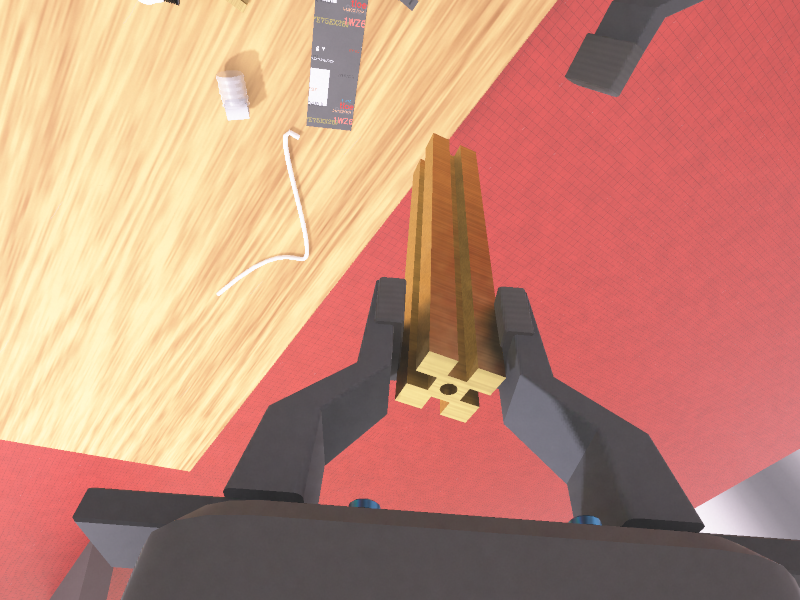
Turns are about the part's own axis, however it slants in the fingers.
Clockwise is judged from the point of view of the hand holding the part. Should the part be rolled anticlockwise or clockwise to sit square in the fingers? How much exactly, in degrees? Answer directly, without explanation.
anticlockwise, 20°
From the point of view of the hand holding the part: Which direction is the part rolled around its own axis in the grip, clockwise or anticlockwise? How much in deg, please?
clockwise, 20°
